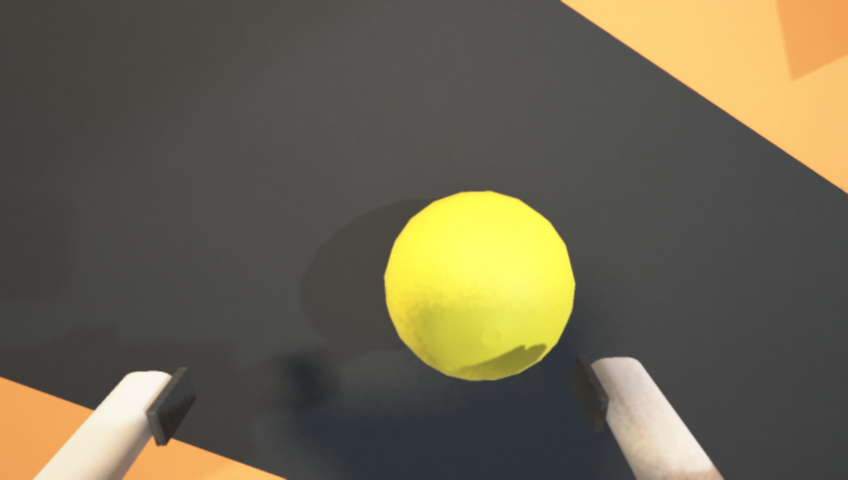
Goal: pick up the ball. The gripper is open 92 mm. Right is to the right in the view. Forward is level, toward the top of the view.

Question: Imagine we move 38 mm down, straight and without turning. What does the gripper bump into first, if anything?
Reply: The ball
